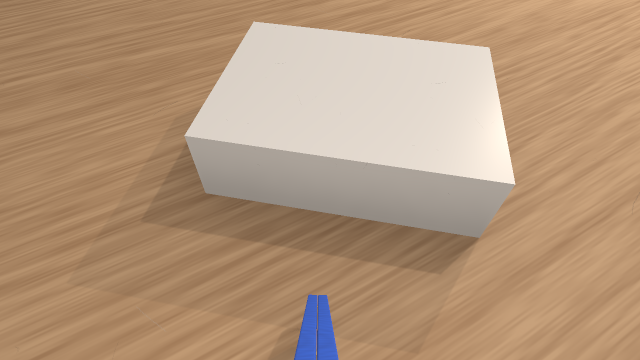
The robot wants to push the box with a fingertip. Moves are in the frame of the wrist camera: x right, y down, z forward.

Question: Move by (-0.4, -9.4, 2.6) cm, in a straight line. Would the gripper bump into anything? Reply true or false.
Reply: true

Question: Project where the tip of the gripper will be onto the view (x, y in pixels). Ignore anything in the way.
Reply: (309, 79)

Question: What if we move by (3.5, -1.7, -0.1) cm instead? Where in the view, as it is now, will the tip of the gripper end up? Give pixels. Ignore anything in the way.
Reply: (410, 263)

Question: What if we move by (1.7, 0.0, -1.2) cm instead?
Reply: (367, 319)
